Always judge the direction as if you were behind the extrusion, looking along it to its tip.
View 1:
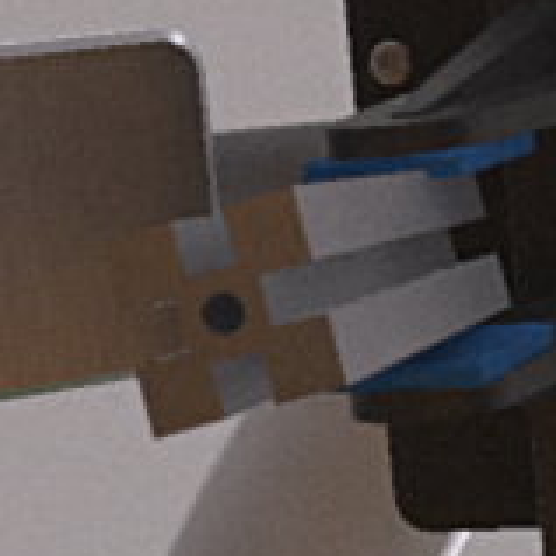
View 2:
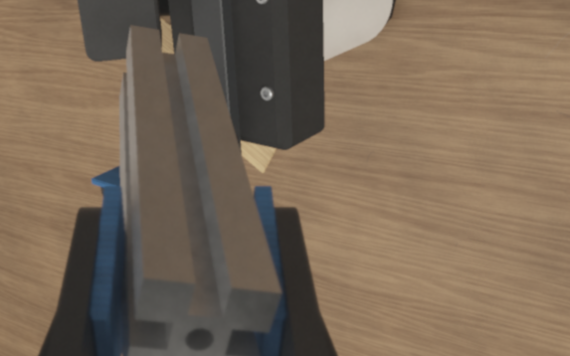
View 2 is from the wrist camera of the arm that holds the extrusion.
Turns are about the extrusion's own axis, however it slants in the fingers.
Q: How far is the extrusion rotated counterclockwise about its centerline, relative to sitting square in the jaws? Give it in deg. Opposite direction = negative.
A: -11

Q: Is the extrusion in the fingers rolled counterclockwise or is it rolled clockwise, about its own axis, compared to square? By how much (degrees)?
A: 11° clockwise
